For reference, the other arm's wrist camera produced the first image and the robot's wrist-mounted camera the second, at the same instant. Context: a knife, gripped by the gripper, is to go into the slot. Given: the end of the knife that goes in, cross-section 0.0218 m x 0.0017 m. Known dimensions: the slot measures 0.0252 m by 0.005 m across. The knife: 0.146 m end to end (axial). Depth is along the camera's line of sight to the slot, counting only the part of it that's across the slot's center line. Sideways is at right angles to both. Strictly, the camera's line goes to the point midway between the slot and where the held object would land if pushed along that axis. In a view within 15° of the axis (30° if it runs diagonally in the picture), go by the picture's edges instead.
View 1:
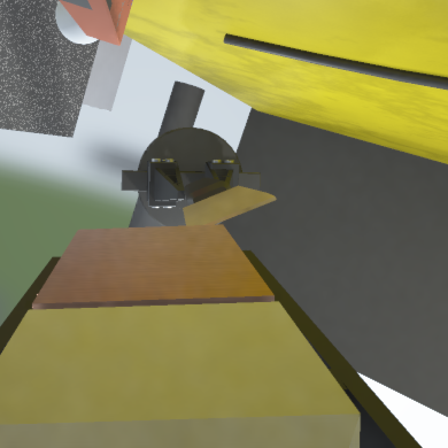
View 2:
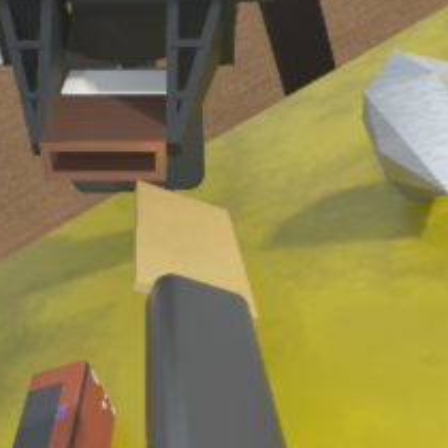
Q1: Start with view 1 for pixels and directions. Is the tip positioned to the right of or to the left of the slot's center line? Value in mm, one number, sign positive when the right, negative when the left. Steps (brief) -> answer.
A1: Tip at (231, 215), slot at (151, 249)
Gap along the axis ≈ 12.4 mm
Pushed straight in, it lands at (243, 228)
Its miss has a component of 93.0 px to the right
Scale that way ≈ 4.86 px/mm
Offset = 93.0 / 4.86 = 19.1 mm
=> 19.1
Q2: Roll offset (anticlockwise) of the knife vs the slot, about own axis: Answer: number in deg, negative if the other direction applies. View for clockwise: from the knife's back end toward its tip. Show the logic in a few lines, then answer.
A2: Across its tip, its midline runs from (188, 233) to (275, 198)
Matched to the slot, that would run from (184, 216) to (279, 214)
So it's rolled about 21° clockwise
=> -21
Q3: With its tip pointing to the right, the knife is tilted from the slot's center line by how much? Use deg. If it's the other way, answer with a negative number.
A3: -1
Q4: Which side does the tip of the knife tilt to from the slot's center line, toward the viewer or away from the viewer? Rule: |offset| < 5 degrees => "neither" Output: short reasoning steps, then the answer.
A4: Tip at (231, 215)
50 mm back along its center line: (213, 200)
If it were straight, that would be at (203, 184)
The difference has a component of 18.8 px away from the viewer
At about 2.82 px/mm, that's 18.8 / 2.82 = 6.7 mm
Its back end leans asin(6.7 / 50) = 8° that way, so its tip points toward the viewer
=> Toward
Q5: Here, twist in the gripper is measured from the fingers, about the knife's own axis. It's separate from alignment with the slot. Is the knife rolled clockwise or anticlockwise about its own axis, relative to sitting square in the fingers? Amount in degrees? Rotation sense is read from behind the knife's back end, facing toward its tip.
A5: 23 degrees clockwise
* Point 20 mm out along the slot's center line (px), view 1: (150, 225)
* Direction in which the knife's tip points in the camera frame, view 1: [-0.07, 0.02, -1.00]
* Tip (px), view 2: (181, 197)
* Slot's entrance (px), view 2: (103, 161)
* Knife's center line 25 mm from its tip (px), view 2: (187, 234)
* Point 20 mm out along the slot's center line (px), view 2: (94, 196)
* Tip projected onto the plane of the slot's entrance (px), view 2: (182, 175)
